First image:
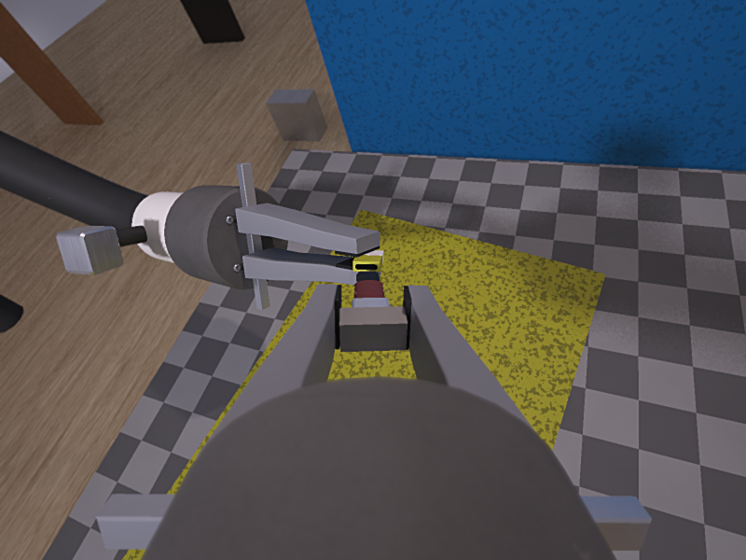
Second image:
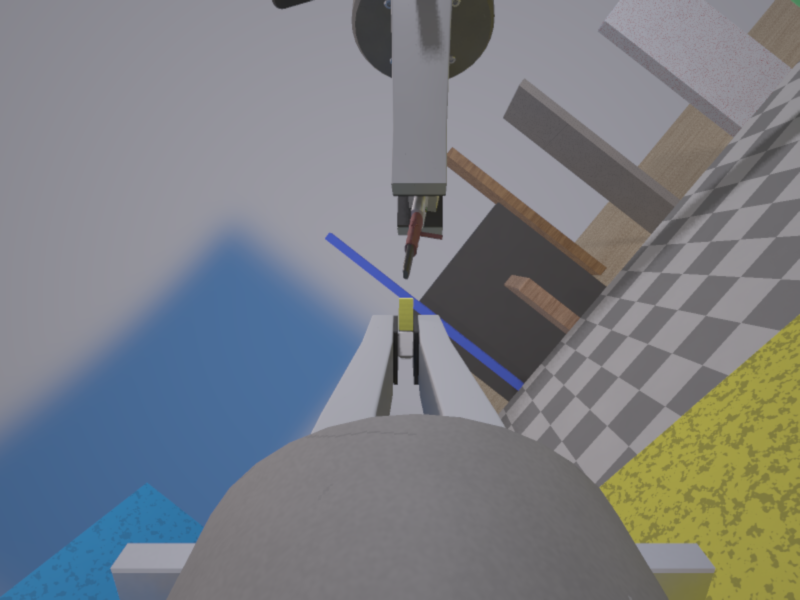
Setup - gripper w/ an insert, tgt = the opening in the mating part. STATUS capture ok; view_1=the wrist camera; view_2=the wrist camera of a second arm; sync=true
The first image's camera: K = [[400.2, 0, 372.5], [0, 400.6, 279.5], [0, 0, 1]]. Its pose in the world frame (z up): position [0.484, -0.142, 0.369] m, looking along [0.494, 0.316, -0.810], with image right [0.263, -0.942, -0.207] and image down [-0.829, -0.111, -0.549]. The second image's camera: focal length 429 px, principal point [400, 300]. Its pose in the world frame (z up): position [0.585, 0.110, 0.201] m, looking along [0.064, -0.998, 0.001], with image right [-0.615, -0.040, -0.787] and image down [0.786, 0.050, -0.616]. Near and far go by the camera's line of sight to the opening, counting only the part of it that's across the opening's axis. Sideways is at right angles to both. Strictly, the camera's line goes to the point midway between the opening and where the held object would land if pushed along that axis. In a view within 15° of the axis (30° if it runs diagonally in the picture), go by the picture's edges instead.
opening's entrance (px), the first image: [366, 267]
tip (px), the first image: [367, 273]
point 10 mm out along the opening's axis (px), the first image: [363, 273]
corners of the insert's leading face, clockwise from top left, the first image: [358, 271], [376, 271], [376, 274], [358, 275]
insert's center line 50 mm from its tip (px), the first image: [373, 333]
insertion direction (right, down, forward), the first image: [0.12, -0.34, 0.93]
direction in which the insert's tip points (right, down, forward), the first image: [-0.06, -0.50, 0.86]
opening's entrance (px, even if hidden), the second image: [406, 301]
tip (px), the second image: [405, 275]
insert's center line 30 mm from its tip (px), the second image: [418, 215]
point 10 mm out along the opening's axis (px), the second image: [406, 277]
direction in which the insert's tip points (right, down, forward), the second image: [-0.20, 0.92, -0.33]
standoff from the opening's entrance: 11.7 mm
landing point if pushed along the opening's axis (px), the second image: [404, 301]
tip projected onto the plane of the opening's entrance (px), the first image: [370, 266]
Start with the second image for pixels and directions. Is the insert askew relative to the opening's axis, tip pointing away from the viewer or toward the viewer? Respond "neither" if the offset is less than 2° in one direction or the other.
toward
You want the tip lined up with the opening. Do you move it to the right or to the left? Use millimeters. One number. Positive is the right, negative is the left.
+0.6
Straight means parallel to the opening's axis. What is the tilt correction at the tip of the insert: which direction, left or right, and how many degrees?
Right, 10°
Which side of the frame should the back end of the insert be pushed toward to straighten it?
Left
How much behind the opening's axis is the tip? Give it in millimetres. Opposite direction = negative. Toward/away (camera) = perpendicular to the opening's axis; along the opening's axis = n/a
+2.2
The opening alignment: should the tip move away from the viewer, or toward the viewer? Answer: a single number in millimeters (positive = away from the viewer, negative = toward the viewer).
-2.2
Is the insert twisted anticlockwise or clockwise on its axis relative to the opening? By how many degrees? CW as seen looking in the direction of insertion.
clockwise, 2°
